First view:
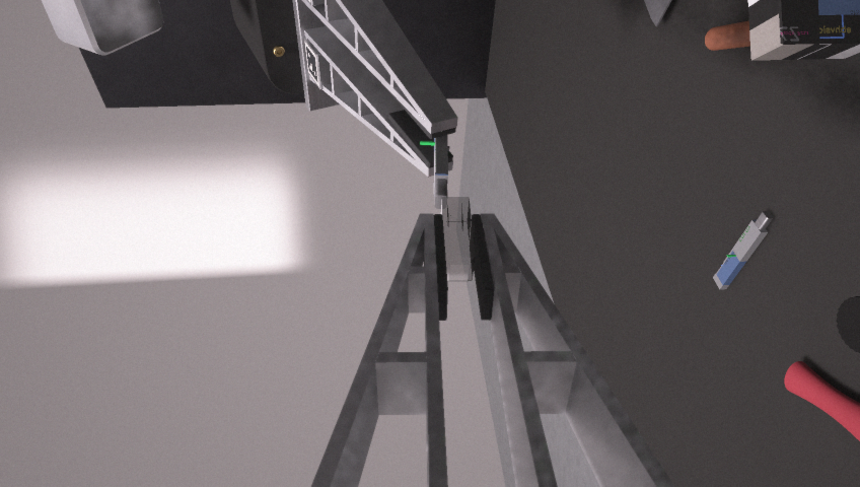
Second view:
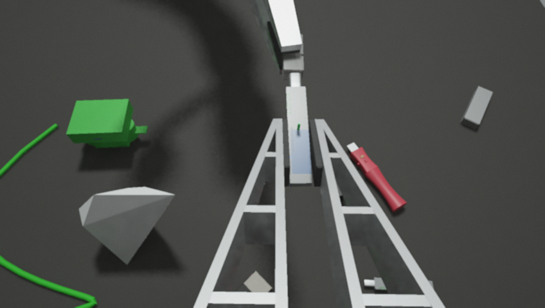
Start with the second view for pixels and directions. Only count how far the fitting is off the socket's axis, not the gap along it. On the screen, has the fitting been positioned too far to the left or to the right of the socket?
It has been positioned too far to the right.
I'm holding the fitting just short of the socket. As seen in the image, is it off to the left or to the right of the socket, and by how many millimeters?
To the right, 0.8 mm
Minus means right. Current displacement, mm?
-0.8 mm
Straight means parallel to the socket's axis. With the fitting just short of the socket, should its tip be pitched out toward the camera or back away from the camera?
Back away from the camera
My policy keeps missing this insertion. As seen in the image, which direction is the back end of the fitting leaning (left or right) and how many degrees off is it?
Right, 2 degrees
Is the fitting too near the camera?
Yes
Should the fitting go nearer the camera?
No
